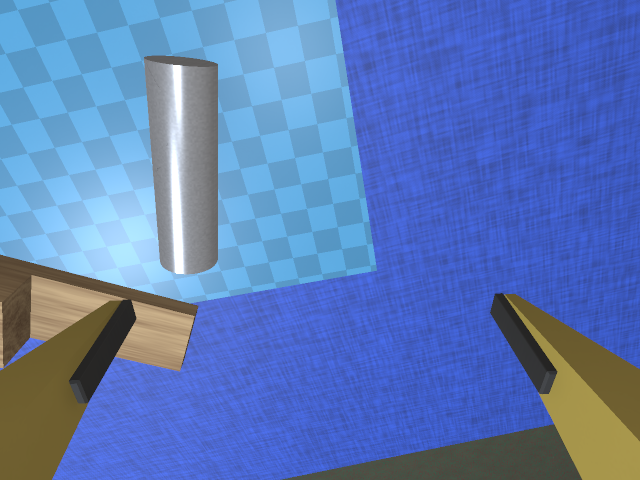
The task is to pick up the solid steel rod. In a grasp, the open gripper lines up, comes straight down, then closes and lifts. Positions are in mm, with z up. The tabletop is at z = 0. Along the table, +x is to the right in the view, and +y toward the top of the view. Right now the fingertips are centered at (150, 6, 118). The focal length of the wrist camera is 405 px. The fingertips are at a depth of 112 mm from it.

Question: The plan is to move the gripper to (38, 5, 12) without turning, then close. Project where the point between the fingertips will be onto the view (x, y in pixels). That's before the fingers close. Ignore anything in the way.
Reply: (89, 179)

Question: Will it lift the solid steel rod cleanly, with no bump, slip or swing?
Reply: No.
